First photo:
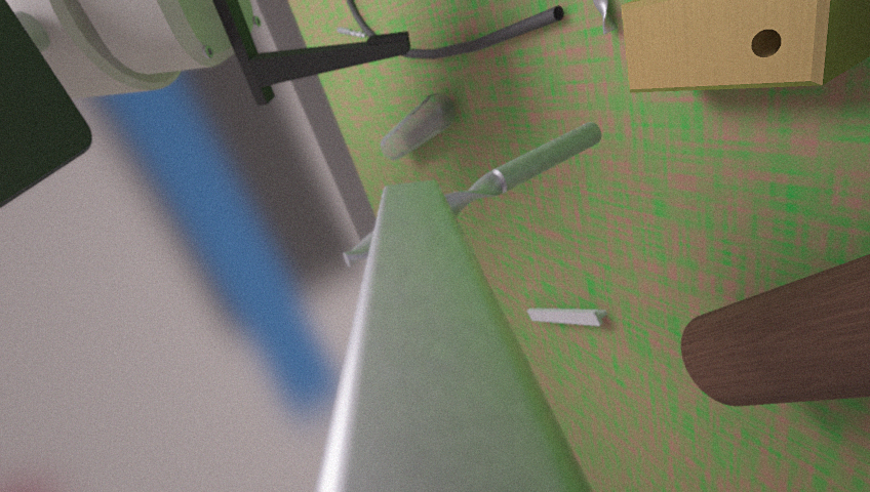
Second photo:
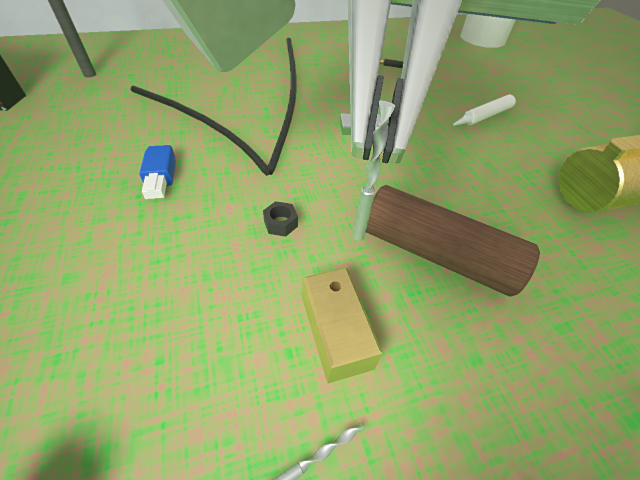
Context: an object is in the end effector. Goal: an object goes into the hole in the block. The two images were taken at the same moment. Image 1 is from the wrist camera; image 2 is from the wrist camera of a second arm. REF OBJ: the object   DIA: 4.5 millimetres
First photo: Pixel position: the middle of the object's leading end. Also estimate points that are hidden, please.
(593, 132)
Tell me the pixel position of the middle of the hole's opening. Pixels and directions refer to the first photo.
(765, 43)
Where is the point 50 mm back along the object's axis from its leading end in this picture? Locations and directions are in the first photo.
(363, 250)
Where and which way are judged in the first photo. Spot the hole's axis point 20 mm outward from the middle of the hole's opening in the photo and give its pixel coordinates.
(705, 74)
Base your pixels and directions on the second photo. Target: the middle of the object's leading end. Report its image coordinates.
(358, 236)
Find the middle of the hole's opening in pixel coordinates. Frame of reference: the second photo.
(335, 286)
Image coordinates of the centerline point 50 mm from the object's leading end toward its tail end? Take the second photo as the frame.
(384, 114)
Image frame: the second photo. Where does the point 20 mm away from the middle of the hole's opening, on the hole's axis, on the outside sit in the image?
(339, 262)
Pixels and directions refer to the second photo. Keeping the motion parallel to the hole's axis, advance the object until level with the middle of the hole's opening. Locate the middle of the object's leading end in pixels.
(345, 296)
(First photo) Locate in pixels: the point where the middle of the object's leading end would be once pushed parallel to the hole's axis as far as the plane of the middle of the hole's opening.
(733, 59)
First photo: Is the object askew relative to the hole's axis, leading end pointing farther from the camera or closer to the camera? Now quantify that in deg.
0 degrees
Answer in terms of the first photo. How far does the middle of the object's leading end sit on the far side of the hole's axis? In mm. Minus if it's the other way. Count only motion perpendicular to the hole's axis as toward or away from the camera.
6.9
